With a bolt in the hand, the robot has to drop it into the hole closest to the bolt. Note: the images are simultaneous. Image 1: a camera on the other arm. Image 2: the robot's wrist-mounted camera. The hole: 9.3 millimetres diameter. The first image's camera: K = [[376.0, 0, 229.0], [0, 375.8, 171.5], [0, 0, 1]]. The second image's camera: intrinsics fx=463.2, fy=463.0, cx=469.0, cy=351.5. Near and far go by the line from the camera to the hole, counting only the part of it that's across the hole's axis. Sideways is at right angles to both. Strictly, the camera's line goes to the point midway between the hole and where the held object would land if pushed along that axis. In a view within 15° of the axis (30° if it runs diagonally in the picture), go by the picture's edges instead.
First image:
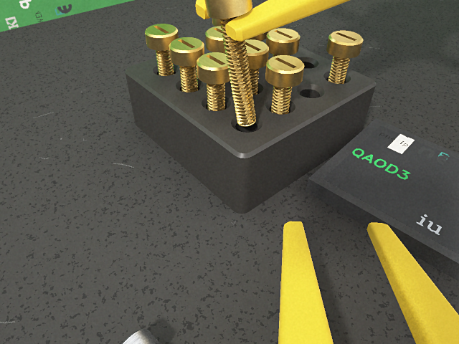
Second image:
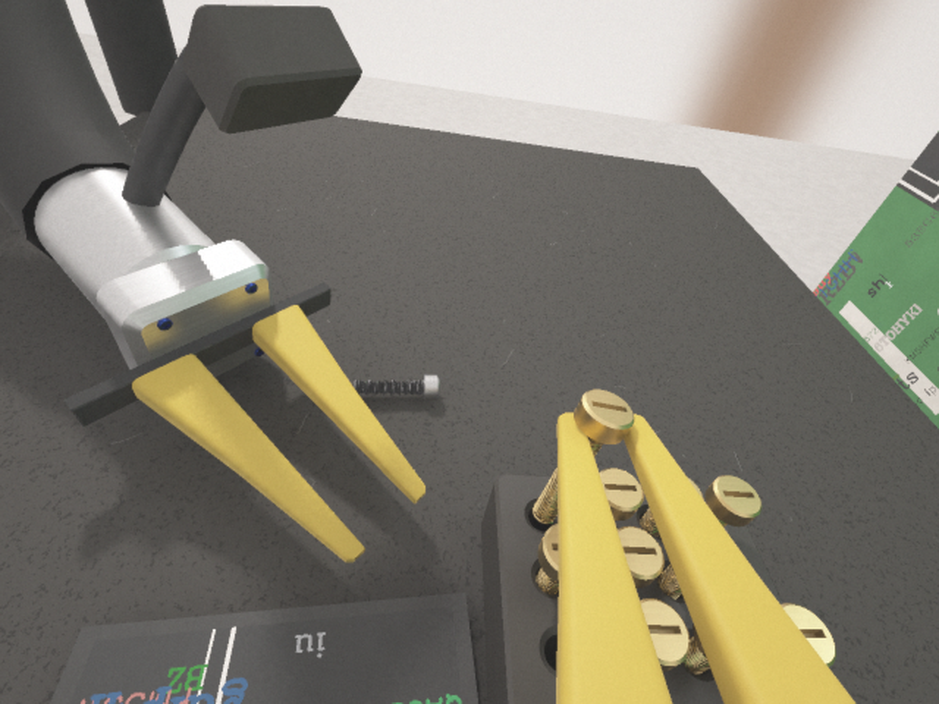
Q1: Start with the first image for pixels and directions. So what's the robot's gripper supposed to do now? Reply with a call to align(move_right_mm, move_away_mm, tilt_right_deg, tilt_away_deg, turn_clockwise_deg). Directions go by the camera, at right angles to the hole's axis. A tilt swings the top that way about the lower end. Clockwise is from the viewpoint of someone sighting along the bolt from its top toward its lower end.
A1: align(0.0, 0.2, 10, -1, 0)
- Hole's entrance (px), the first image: (246, 122)
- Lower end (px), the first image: (246, 121)
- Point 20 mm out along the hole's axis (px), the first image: (248, 79)
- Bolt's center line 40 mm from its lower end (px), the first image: (231, 23)
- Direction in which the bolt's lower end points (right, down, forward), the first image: [0.16, 0.75, 0.65]
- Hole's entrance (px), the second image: (543, 515)
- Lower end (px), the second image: (543, 514)
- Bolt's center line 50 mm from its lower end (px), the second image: (607, 409)
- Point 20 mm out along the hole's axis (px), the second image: (558, 484)
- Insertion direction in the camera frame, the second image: [-0.13, 0.73, 0.67]
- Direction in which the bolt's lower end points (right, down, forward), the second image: [-0.26, 0.78, 0.57]
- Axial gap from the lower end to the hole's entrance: 0.001 m
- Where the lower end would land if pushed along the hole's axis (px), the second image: (542, 515)
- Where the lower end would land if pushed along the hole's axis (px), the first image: (246, 123)
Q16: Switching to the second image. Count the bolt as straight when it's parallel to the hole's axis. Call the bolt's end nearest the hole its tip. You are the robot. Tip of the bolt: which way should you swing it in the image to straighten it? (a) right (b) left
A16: a
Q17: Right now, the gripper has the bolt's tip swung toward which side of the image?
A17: Left
